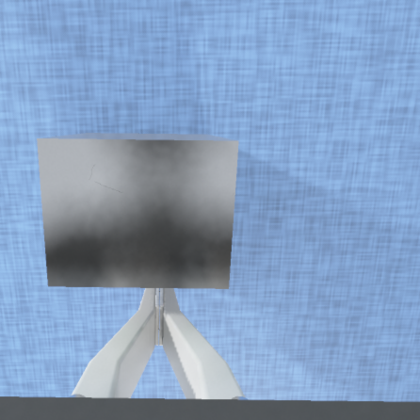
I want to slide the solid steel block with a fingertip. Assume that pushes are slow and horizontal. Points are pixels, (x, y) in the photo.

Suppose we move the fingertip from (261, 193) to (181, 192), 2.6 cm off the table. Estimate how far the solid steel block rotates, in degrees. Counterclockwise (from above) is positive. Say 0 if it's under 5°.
0
